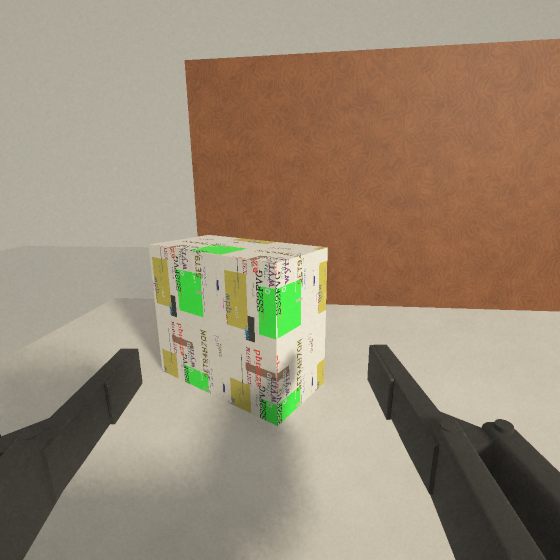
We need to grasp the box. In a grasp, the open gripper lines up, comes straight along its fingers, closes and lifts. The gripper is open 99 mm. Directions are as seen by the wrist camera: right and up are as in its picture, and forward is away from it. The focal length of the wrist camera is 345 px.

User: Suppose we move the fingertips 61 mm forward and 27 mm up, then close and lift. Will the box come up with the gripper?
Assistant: No.

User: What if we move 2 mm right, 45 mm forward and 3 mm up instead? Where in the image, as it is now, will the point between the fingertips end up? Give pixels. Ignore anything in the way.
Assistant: (263, 339)

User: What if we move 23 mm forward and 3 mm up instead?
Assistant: (258, 347)

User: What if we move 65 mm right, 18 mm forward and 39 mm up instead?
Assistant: (390, 274)

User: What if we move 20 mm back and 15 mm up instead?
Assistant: (250, 337)

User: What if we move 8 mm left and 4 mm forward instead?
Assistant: (237, 361)

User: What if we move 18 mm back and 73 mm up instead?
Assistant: (251, 185)

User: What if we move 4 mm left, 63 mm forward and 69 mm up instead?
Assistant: (255, 228)
